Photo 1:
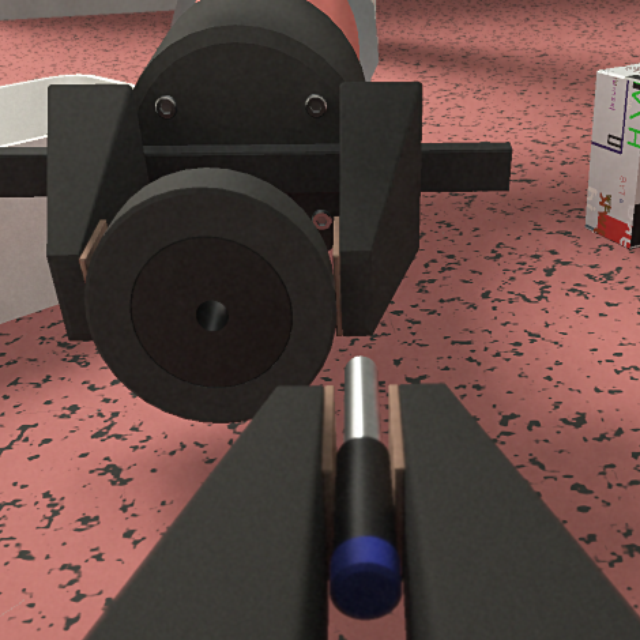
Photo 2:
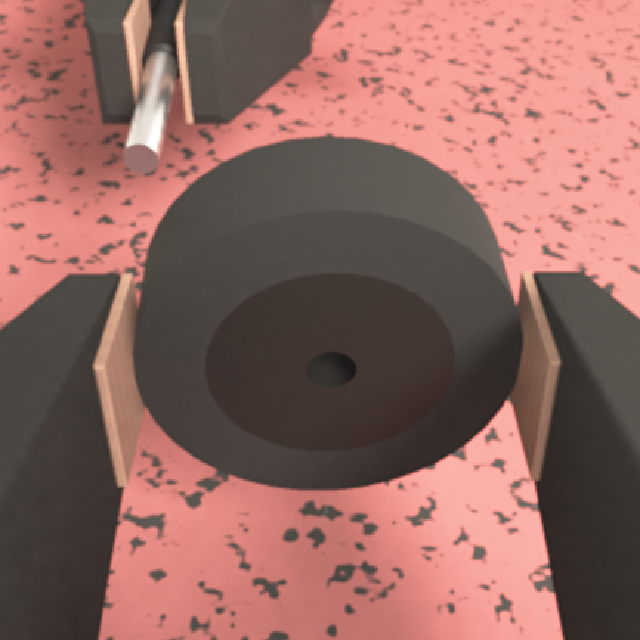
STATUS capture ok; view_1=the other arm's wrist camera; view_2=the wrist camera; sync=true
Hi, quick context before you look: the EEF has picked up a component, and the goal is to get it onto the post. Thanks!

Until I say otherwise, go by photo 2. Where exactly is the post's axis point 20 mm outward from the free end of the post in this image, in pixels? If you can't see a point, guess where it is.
(120, 249)
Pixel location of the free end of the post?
(140, 158)
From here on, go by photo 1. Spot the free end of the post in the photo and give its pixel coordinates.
(361, 371)
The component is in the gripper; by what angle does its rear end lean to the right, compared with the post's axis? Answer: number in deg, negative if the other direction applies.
-2.8
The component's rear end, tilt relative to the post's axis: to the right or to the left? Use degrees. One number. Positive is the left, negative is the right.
2.8
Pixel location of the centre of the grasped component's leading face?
(212, 315)
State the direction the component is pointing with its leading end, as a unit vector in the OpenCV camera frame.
[0.08, 0.54, -0.84]
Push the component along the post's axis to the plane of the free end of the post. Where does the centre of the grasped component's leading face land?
(187, 379)
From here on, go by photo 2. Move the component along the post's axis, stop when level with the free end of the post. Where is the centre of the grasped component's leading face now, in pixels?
(324, 163)
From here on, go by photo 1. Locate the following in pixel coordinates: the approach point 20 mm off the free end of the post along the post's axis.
(360, 323)
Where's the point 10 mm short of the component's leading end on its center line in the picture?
(217, 295)
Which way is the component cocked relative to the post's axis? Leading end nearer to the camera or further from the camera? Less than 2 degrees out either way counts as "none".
none
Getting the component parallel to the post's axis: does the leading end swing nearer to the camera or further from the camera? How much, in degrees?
nearer, 0.7 degrees
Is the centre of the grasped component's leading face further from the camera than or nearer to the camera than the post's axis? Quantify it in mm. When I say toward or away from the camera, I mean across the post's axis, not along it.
further, 6.6 mm
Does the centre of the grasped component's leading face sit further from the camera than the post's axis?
yes
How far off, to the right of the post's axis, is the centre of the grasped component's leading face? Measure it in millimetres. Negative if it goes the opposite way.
-24.6
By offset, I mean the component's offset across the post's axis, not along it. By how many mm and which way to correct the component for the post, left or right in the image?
24.6 mm right
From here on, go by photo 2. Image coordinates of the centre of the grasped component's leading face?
(325, 288)
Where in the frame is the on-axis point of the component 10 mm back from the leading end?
(329, 344)
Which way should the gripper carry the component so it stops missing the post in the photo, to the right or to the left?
It should carry it to the left.
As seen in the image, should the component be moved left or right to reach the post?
Left
